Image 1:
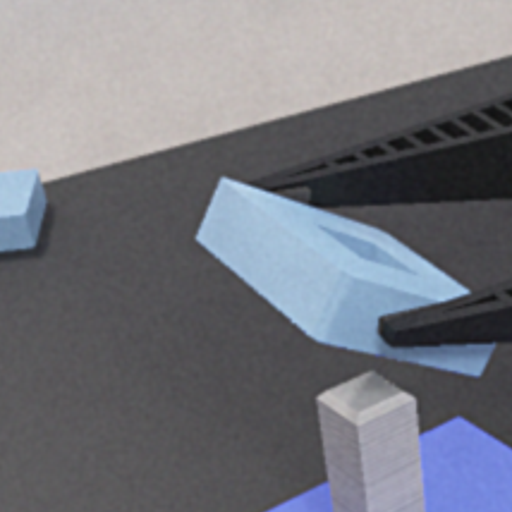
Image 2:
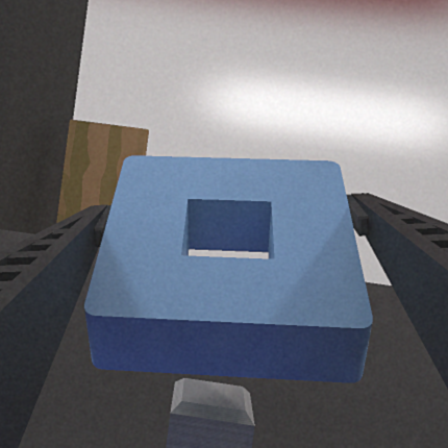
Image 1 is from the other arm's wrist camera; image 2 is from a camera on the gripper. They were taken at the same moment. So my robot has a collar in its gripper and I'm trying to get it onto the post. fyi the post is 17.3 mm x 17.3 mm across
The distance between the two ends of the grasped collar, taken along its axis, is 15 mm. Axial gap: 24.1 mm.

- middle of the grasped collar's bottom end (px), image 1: (340, 309)
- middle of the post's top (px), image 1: (365, 391)
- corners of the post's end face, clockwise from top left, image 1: (326, 390), (371, 371), (403, 391), (358, 412)
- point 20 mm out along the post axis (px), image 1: (356, 319)
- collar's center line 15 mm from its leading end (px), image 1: (367, 250)
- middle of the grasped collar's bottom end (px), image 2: (227, 279)
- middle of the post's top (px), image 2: (213, 393)
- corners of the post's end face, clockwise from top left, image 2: (184, 377), (242, 386), (245, 410), (181, 401)
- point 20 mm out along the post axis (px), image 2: (225, 302)
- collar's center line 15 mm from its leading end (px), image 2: (228, 227)
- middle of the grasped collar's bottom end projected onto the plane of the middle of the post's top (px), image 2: (213, 386)
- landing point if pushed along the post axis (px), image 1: (351, 397)
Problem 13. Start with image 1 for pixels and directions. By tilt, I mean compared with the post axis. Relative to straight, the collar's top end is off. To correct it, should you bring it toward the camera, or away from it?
toward
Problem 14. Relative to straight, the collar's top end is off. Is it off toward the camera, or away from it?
away
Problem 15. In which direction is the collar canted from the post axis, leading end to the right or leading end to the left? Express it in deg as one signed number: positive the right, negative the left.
-31
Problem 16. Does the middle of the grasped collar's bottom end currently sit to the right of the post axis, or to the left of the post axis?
left
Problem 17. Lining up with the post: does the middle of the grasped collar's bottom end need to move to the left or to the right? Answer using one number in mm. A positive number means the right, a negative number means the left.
3.4
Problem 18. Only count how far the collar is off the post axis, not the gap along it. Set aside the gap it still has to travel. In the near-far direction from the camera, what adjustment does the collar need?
Move it farther from the camera.
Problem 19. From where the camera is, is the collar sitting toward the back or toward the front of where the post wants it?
front
